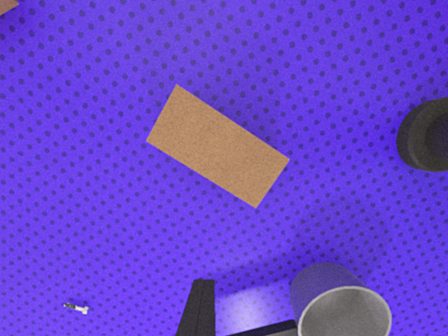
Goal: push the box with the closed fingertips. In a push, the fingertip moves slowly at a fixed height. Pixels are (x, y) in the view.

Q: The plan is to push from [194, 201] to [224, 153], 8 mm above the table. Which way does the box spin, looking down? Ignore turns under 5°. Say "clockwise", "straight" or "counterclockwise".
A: counterclockwise
